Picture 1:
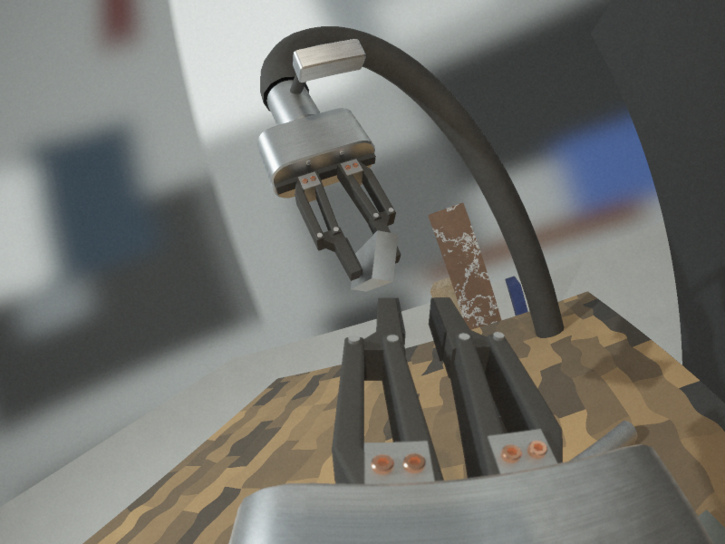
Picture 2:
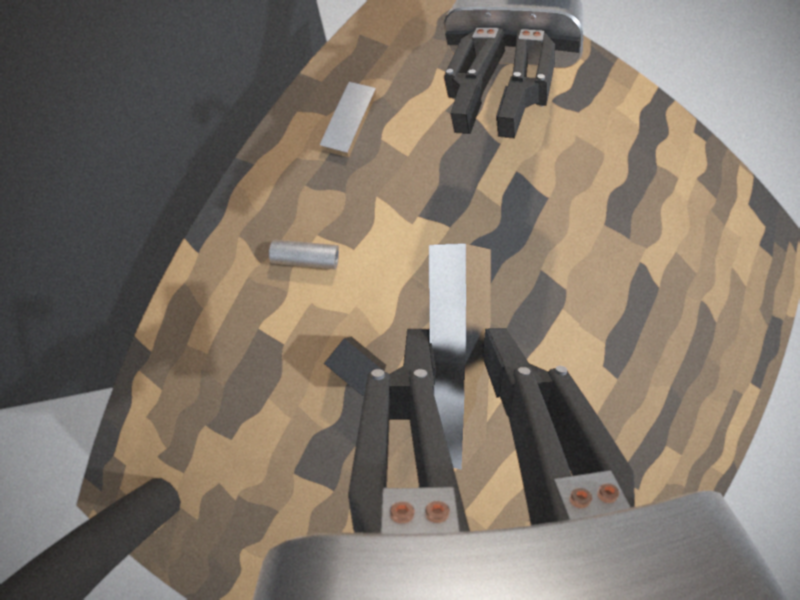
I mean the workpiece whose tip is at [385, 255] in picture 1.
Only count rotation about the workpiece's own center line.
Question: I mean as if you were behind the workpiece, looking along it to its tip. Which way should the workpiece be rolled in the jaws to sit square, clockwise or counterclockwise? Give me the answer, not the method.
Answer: clockwise
